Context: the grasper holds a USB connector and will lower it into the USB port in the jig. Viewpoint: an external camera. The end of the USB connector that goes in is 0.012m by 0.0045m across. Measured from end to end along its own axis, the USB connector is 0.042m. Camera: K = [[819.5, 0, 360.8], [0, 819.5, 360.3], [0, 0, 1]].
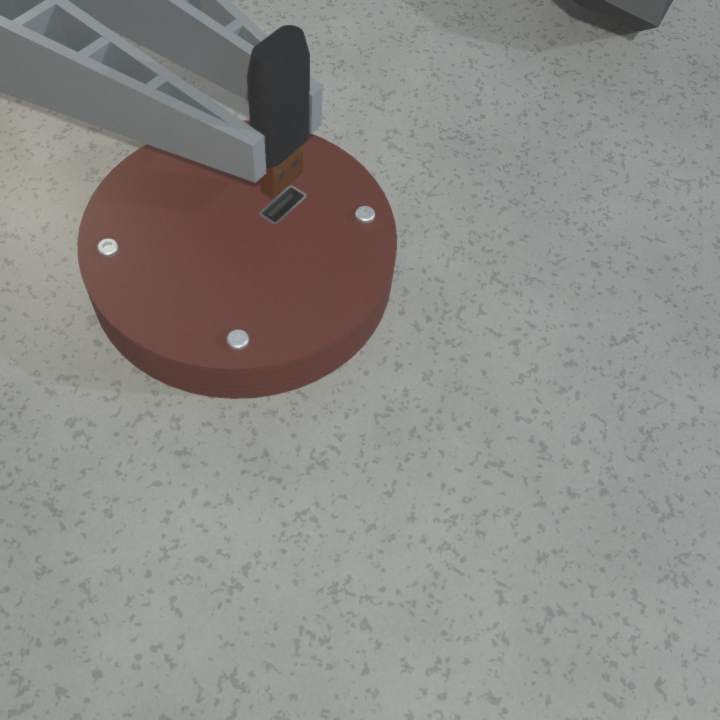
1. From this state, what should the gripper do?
It's lined up and straight, so guide it straight in.
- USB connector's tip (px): (282, 180)
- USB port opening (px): (283, 204)
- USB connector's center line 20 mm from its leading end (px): (280, 122)
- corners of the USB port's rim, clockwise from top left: (261, 213), (290, 186), (304, 195), (275, 222)
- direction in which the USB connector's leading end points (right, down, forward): [-0.06, 0.51, 0.86]
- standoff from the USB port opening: 9.1 mm
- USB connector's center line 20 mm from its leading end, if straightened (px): (280, 122)
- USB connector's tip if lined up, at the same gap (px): (282, 180)
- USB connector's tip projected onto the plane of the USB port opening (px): (282, 204)
